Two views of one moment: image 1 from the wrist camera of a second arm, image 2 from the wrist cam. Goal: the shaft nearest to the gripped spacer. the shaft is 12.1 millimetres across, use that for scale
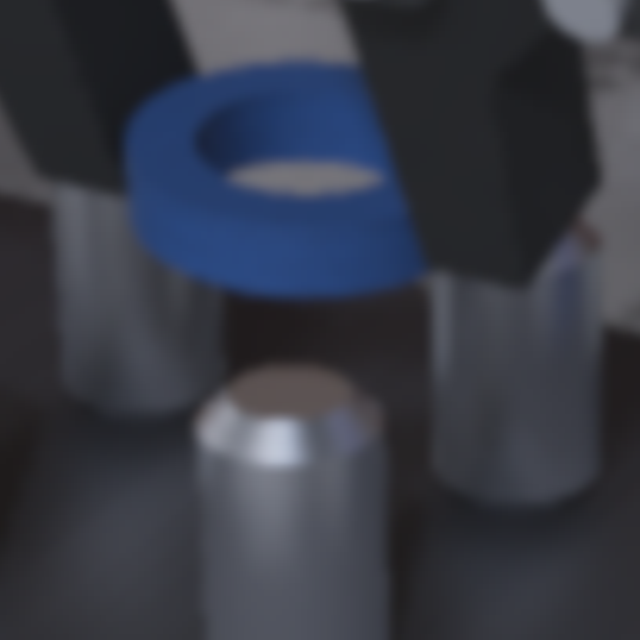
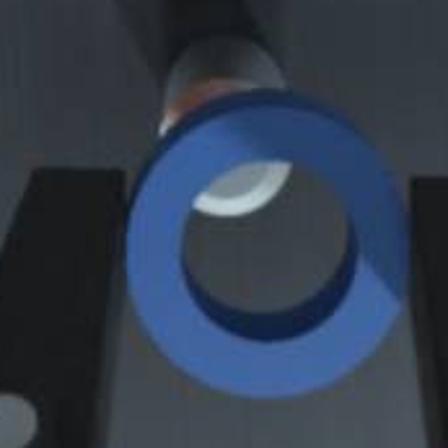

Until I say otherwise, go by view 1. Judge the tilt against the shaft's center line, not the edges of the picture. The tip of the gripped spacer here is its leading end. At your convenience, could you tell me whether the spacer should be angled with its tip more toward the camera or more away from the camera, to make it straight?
Toward
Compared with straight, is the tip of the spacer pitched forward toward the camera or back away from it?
The tip is pitched back away from the camera.
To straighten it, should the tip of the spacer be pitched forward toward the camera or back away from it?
The tip should be pitched forward toward the camera.
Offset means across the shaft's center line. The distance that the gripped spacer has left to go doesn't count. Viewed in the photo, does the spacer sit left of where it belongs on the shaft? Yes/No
No
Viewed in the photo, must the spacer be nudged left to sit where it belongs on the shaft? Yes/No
Yes
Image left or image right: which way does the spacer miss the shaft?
Image right
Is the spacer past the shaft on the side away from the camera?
No
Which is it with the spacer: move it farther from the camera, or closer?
Move it farther from the camera, 3 mm.
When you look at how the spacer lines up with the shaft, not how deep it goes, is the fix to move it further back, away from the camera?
Yes
